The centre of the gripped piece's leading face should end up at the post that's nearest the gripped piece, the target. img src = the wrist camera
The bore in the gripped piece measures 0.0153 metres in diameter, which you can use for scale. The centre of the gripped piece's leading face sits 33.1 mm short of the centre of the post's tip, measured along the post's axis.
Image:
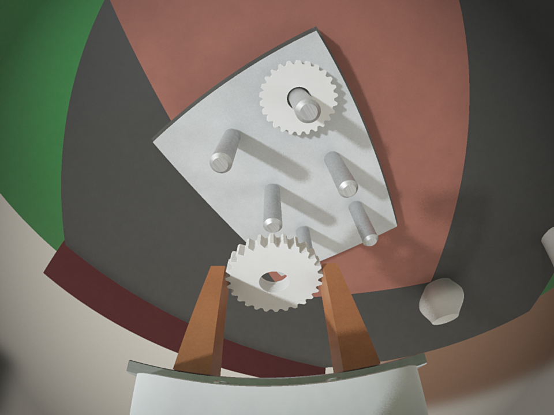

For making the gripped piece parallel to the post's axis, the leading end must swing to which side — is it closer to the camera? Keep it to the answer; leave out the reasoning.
Yes
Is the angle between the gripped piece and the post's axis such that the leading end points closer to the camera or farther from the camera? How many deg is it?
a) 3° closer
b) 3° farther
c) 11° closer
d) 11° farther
d
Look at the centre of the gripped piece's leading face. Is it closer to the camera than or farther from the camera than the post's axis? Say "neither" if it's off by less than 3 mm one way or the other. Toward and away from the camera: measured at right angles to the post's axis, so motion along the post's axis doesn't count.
neither
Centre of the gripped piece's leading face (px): [274, 271]
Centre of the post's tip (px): [272, 227]
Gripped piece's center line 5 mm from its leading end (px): [274, 278]
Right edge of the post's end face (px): [279, 227]
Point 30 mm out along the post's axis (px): [273, 265]
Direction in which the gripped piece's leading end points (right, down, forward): [-0.01, -0.44, 0.90]
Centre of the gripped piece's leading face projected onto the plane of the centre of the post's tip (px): [272, 229]
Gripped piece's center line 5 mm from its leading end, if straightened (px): [274, 279]
